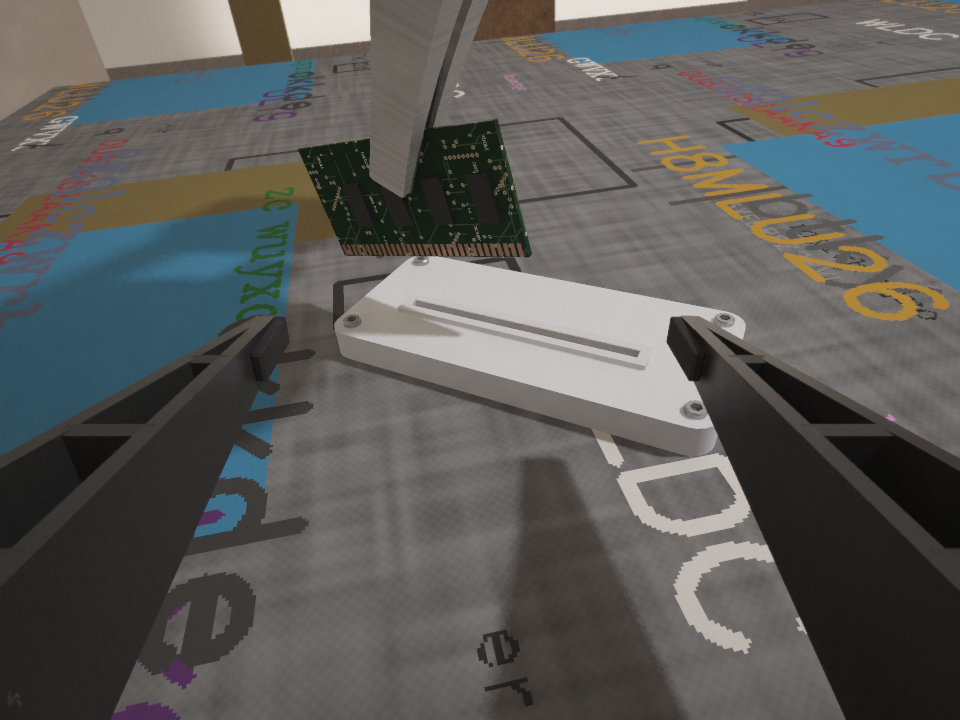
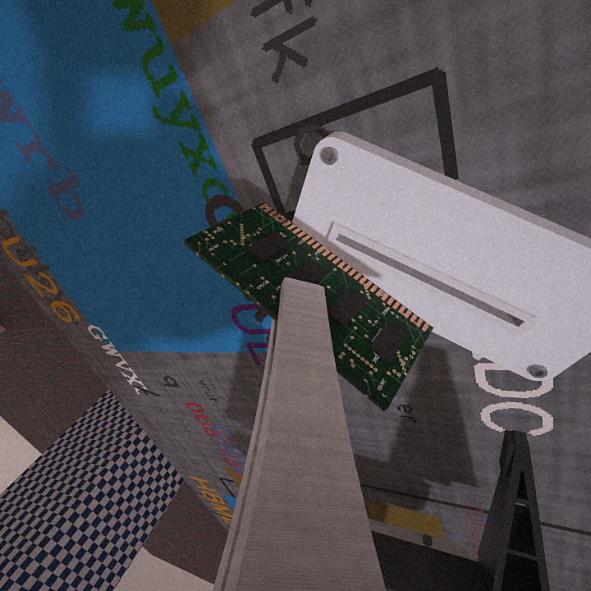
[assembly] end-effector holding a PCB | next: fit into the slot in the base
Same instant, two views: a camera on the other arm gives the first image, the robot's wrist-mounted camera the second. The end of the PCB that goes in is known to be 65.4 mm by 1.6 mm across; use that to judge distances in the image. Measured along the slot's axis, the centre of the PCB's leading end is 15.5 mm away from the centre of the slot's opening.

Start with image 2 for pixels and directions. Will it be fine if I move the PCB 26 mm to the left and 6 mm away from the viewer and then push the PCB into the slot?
No. That move goes the wrong way. Tilt the PCB's tail end 13° to the right, pivoting on its leading end. Roll it 4° anticlockwise, as seen from its tail end. Move the PCB 26 mm to the right and 6 mm away from the viewer. Then push it straight in.
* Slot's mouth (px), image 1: (516, 325)
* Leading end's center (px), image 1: (428, 255)
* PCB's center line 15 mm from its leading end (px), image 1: (410, 205)
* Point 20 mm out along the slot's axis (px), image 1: (514, 260)
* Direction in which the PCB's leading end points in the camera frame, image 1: [0.28, 0.80, 0.53]
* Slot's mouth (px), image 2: (425, 279)
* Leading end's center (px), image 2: (342, 262)
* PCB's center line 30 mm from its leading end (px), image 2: (284, 311)
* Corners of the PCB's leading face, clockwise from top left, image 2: (267, 203), (430, 324), (427, 327), (266, 207)
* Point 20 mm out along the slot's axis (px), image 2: (418, 314)
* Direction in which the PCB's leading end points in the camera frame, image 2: [0.58, -0.48, 0.66]
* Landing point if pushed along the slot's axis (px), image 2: (355, 240)
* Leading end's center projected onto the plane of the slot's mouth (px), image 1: (434, 302)
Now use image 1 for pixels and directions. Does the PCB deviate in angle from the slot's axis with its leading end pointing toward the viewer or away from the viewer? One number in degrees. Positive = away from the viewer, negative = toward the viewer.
-4
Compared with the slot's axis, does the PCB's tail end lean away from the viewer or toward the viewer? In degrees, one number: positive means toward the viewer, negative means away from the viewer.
-4
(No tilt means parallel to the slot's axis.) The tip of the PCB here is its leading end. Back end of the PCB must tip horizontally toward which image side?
Right
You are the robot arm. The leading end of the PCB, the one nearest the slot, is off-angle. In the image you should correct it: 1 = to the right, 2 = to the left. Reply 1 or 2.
2
